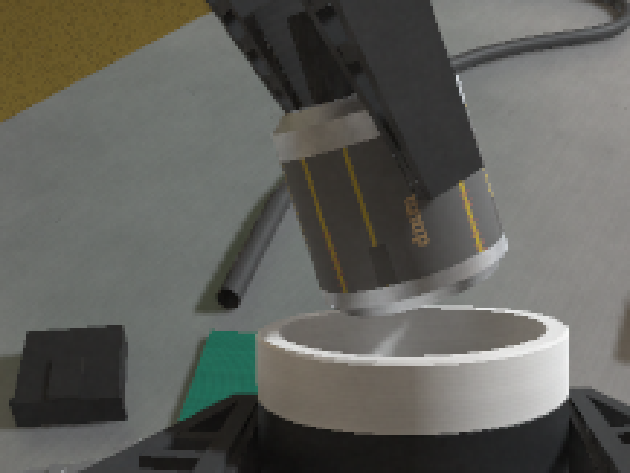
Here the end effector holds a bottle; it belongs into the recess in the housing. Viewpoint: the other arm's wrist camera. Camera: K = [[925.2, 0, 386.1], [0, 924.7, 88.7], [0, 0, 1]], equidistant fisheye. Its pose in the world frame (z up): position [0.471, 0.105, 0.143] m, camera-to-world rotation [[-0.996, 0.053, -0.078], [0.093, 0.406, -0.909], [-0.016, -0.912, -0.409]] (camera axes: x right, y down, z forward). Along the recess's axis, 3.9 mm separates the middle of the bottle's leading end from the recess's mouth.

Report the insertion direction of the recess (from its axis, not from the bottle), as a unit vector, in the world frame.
[0.04, 0.48, -0.88]
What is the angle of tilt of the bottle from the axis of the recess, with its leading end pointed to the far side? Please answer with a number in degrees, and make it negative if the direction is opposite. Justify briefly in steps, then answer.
If it were straight, the bottle would be seen about 82° from end-on
It's seen about 76° from end-on
Its back end leans 82 - 76 = 6° to the near side, so its leading end points to the far side
Final answer: 6
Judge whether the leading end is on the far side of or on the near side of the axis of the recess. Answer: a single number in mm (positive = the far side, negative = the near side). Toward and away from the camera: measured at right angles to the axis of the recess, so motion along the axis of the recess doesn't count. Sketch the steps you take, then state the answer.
Leading end at [420, 285], recess at [412, 328]
Gap along the axis ≈ 3.9 mm
Pushed straight in, it lands at [420, 314]
Its miss has a component of 14.3 px to the far side
Scale that way ≈ 1.31 px/mm
Offset = 14.3 / 1.31 = 10.9 mm
Final answer: 10.9
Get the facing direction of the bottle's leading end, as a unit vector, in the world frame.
[-0.25, 0.39, -0.89]
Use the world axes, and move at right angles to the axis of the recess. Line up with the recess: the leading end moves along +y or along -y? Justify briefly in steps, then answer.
Move right ≈ -1.1 mm, along [-0.99, 0.11, 0.01]
Move to the far side ≈ -10.9 mm, along [-0.10, -0.87, -0.48]
y: -1.1 × 0.11 + -10.9 × -0.87 = 9.4 mm
Final answer: +y
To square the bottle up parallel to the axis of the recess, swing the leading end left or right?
left
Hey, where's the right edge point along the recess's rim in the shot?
[546, 325]
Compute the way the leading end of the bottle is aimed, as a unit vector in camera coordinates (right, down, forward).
[0.29, 0.96, 0.03]
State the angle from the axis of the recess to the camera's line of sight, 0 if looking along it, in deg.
80
